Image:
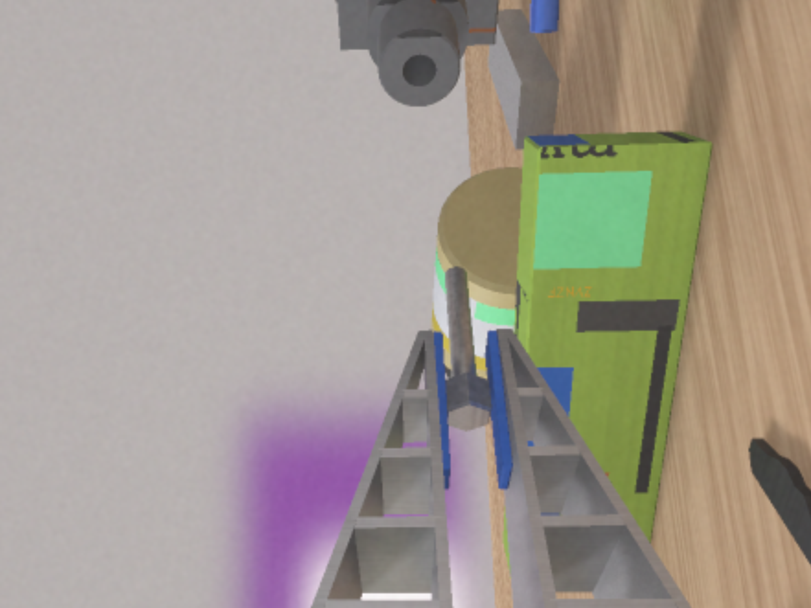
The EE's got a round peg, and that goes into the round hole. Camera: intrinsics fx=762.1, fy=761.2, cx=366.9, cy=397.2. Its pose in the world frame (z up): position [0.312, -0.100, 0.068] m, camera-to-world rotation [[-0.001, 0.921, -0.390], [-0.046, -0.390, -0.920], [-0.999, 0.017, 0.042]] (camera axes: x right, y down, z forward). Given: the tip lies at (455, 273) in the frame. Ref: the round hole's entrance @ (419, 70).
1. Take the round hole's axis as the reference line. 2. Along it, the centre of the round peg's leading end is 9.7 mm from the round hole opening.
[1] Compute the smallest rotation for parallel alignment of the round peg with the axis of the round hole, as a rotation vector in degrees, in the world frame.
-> [0, 0, 0]
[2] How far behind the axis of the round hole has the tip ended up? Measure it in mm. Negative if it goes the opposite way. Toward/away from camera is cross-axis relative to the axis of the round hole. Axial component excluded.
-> 35.0
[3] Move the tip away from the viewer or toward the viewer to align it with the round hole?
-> toward
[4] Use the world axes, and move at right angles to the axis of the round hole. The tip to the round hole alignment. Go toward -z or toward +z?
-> +z
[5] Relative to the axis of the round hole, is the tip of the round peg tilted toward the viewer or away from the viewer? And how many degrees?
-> 0°
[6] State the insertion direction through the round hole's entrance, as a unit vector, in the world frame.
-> [-0.97, -0.24, 0.00]
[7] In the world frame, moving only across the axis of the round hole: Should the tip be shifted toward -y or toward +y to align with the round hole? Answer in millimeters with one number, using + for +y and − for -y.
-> 33.5
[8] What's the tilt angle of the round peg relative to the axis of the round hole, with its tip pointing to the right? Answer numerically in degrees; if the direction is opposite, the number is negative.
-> 0
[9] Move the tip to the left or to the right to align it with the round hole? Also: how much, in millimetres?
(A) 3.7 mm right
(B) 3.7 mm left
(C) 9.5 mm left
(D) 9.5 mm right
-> B
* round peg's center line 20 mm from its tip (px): (462, 355)
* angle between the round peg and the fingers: 0°
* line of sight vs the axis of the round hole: 30°
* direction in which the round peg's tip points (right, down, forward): [0.01, -0.80, 0.60]
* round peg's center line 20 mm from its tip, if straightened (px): (462, 355)
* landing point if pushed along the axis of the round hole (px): (452, 238)
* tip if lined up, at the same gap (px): (421, 105)
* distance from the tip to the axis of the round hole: 35.2 mm
